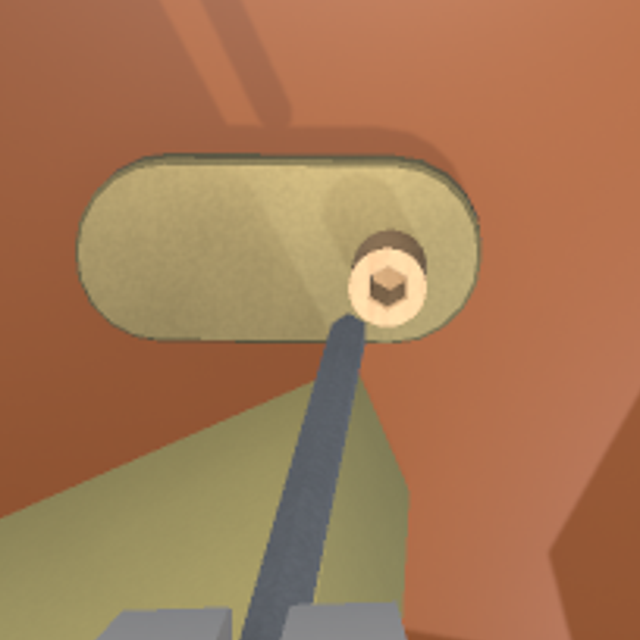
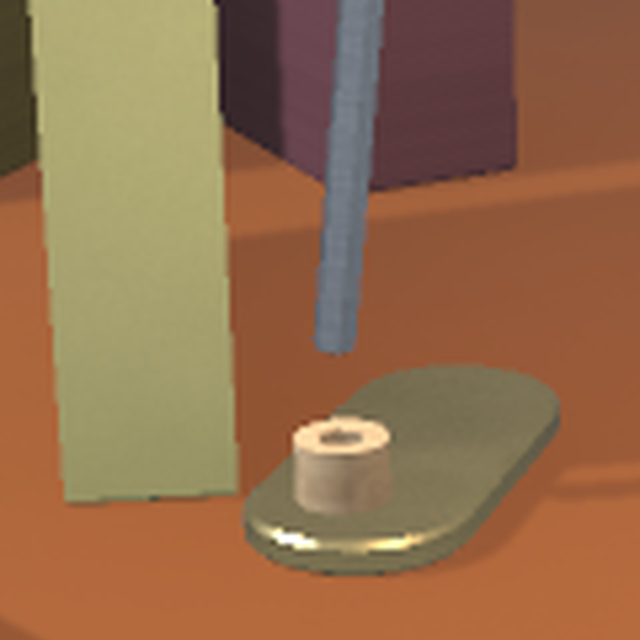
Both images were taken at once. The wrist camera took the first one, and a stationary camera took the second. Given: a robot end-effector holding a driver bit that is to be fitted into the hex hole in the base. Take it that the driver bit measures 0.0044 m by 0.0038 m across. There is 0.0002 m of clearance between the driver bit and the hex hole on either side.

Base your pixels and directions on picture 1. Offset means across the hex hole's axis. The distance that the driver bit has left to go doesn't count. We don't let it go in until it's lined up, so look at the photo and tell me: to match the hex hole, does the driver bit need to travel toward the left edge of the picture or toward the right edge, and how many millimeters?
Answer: Toward the right edge, 3.7 mm
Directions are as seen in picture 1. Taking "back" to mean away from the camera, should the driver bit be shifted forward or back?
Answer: forward
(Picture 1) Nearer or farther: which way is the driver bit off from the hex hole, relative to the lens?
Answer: Farther
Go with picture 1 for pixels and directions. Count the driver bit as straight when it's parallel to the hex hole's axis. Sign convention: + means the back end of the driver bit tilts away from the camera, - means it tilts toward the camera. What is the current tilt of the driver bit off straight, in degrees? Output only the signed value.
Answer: -7
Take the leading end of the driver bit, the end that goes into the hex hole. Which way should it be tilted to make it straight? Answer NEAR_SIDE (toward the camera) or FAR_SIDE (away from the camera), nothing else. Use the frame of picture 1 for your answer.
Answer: NEAR_SIDE
